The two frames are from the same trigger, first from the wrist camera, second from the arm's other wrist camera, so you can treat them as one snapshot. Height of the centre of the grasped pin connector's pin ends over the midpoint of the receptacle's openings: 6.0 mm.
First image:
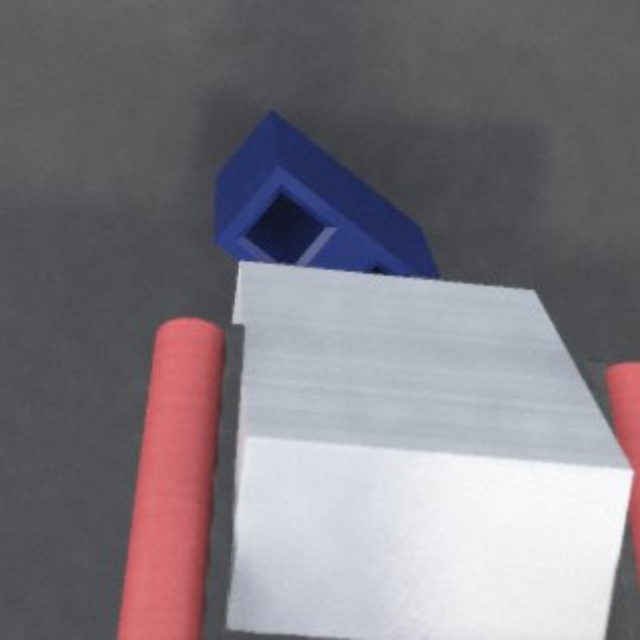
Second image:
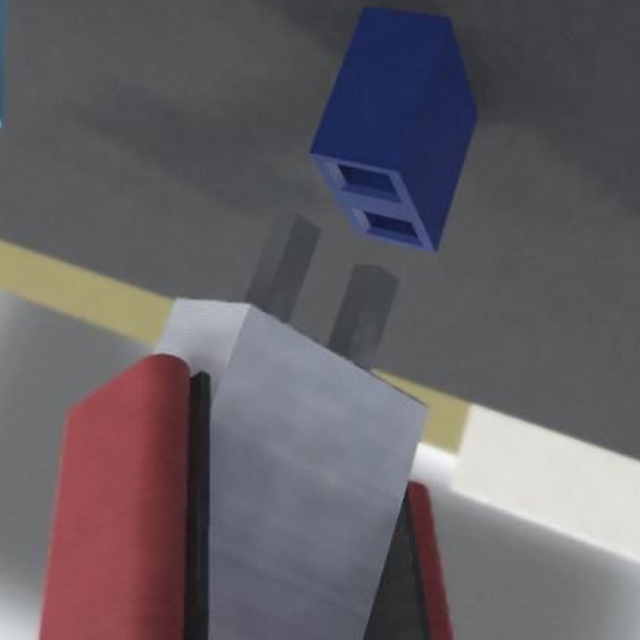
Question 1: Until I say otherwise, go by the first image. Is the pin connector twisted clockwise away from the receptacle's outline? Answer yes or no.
No
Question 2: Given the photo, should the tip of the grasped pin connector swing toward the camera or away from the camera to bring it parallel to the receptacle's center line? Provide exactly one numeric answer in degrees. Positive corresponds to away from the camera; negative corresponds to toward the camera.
0.0
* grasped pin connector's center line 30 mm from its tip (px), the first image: [408, 470]
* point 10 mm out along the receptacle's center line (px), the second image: [347, 290]
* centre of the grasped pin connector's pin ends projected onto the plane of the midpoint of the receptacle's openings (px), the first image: [356, 263]
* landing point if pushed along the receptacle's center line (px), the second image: [356, 197]
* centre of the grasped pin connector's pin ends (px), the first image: [362, 289]
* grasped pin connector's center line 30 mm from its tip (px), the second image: [240, 533]
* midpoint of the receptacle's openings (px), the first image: [333, 271]
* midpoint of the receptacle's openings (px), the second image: [375, 206]
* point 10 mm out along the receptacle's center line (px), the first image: [342, 316]
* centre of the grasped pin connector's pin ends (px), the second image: [338, 247]
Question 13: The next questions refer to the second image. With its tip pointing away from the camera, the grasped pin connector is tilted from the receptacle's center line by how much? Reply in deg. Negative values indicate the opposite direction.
0.0
